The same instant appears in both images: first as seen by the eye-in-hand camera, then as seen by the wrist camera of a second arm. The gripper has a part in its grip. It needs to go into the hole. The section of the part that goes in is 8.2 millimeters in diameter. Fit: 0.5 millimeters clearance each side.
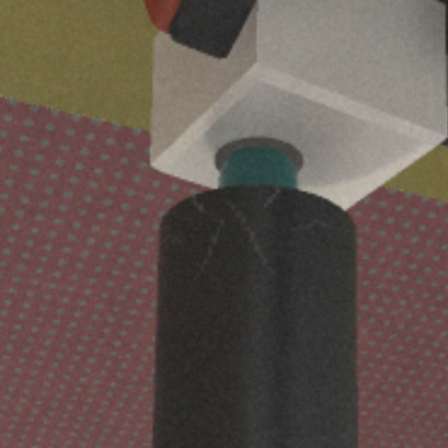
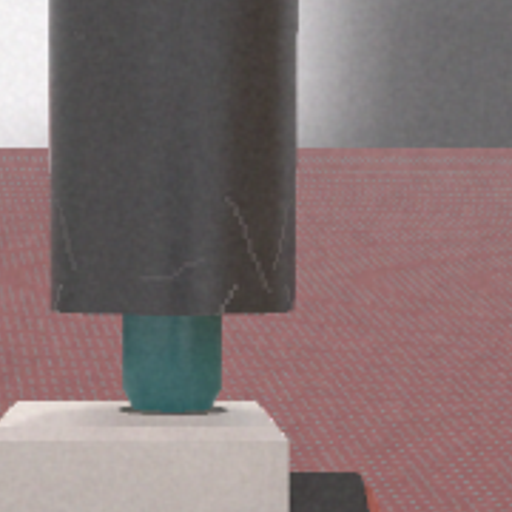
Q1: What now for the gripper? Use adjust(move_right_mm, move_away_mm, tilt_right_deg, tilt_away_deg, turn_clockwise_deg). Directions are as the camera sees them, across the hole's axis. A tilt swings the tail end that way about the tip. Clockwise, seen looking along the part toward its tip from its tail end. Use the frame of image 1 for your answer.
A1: adjust(0.0, -0.2, 0, 0, 0)
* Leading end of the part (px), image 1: [258, 163]
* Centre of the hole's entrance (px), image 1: [258, 161]
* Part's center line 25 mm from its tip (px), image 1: [255, 394]
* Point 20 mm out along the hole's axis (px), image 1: [256, 344]
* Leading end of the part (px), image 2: [172, 407]
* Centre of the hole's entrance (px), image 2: [173, 409]
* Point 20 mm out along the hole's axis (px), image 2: [173, 163]
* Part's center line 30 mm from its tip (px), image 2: [172, 34]
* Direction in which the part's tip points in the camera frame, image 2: [0.00, 0.99, 0.10]
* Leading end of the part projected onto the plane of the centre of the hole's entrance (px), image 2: [172, 409]
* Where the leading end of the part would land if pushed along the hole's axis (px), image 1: [258, 162]
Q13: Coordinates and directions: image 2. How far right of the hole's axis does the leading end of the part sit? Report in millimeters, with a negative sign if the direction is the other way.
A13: -0.1
